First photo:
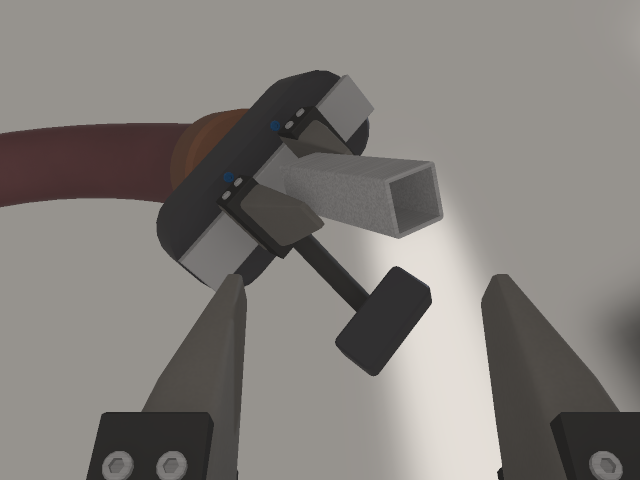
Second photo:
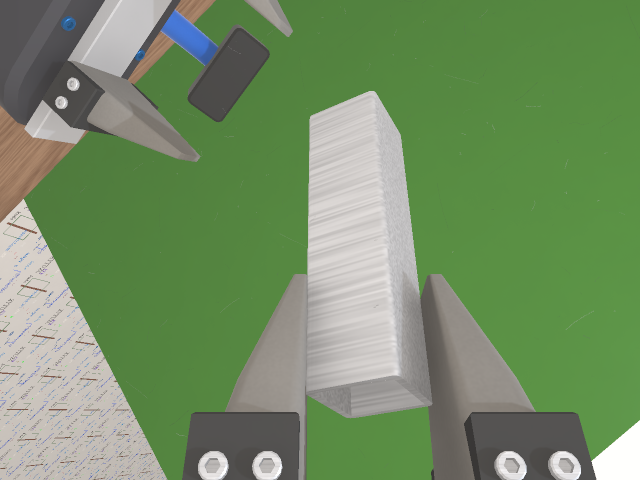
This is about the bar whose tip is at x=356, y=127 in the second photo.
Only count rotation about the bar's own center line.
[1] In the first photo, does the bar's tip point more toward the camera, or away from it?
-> toward
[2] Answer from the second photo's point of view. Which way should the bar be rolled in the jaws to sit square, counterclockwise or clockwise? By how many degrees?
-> clockwise, 29 deg
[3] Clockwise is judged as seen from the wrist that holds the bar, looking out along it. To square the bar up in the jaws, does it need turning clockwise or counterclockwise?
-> clockwise
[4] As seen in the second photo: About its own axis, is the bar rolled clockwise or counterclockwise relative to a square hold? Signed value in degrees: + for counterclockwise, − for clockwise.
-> 29
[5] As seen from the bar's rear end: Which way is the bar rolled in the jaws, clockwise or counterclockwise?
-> counterclockwise
